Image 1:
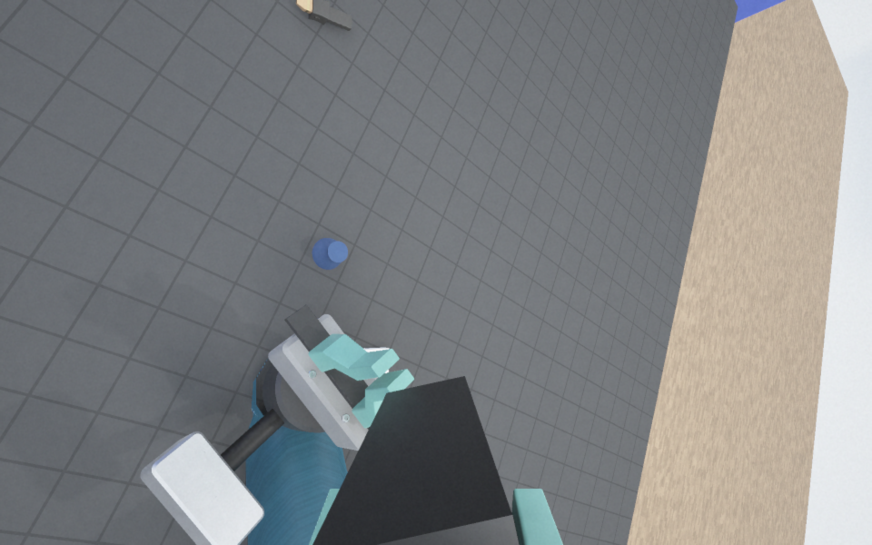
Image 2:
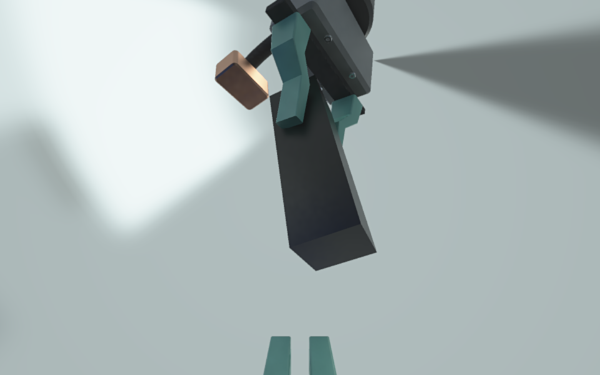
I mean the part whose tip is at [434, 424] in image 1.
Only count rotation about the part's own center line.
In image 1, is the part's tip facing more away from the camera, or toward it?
Away

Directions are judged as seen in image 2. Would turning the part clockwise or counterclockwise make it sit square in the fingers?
Counterclockwise

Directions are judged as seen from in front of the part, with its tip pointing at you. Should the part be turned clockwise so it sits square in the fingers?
No

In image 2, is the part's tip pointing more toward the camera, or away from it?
Toward
